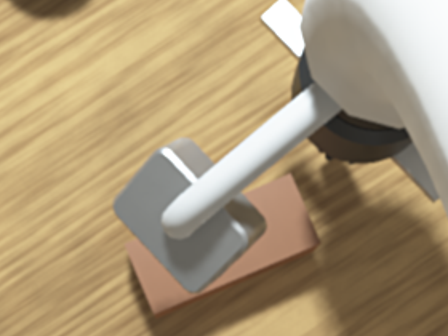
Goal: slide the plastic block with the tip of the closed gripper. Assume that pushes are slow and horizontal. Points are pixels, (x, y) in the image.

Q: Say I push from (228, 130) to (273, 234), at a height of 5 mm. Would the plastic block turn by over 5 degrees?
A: Yes
